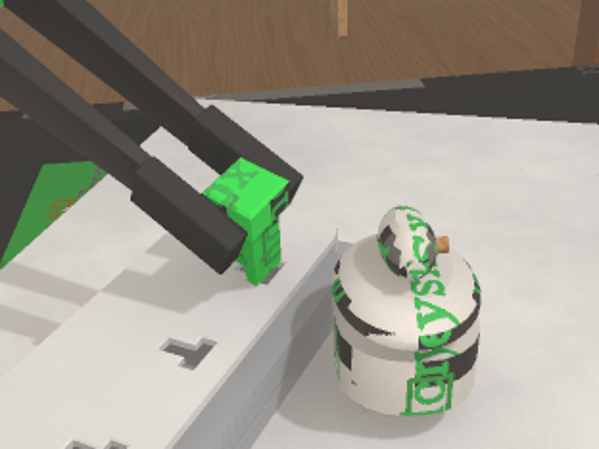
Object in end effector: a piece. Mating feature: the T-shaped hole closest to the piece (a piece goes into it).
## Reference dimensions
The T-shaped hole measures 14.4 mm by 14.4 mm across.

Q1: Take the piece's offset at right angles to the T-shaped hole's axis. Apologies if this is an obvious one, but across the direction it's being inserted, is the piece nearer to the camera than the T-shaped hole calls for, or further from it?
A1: nearer
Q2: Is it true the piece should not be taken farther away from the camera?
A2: No
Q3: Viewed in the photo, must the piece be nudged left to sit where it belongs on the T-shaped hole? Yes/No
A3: No
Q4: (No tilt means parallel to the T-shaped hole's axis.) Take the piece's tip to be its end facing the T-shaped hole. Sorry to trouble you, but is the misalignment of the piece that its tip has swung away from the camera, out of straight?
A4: Yes
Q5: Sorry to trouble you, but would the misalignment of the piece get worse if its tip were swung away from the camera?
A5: Yes
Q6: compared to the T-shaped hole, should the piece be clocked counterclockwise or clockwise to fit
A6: counterclockwise
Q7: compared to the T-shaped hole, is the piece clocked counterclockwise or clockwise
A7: clockwise
